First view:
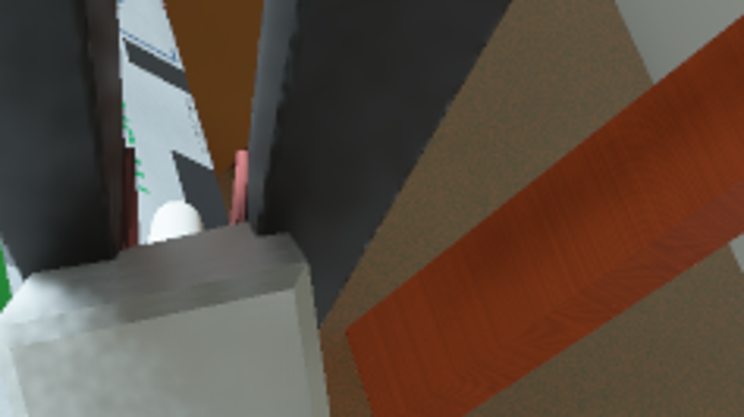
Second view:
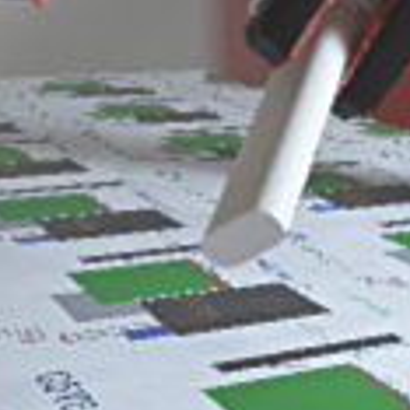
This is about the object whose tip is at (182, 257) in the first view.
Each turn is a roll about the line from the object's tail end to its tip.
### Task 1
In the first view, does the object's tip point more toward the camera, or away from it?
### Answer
away
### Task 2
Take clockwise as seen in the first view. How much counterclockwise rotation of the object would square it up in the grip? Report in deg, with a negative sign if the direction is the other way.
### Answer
-13.4
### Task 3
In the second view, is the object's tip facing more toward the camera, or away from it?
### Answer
toward
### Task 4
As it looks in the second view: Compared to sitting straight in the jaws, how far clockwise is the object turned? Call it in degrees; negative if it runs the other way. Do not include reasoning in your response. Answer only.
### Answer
13.4
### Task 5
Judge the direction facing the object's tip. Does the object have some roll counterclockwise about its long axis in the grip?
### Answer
no
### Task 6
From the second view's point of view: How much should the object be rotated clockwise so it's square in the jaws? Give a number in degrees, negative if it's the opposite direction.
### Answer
-13.4
